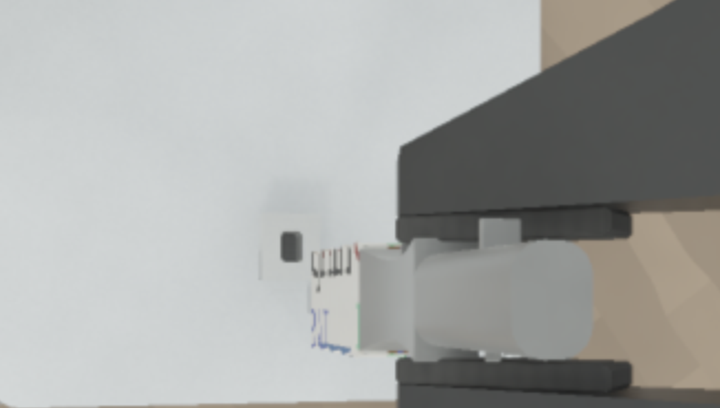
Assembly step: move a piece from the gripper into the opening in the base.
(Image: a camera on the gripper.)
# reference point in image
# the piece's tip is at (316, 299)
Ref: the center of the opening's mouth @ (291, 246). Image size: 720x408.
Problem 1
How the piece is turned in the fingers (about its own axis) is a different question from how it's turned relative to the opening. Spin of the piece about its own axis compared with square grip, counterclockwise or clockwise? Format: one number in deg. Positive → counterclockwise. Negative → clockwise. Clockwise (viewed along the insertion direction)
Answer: 0
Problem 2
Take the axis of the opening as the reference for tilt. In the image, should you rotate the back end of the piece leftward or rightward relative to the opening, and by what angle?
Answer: Leftward, 5°
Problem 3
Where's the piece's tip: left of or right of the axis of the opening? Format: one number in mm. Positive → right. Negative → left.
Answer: 0.6
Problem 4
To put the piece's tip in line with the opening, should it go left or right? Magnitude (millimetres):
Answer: 0.6 mm left
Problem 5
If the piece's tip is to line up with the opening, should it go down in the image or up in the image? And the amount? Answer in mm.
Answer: 7.9 mm up
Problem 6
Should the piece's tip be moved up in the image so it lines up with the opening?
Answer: Yes
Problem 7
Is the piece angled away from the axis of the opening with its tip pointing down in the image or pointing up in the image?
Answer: Down
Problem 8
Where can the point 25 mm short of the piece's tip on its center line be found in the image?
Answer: (363, 299)
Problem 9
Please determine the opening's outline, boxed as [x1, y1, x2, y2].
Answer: [280, 230, 303, 262]
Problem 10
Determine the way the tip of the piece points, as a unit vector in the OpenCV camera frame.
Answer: [-0.33, 0.00, 0.94]
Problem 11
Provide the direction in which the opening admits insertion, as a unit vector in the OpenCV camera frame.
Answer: [-0.24, -0.03, 0.97]
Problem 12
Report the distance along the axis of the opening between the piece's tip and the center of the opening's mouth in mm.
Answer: Hard to tell when looking along the axis: about 18 to 35 mm. A side view would help.
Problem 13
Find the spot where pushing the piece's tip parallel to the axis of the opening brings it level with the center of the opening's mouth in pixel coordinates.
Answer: (295, 294)
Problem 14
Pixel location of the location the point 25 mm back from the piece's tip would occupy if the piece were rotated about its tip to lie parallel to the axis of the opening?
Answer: (344, 306)
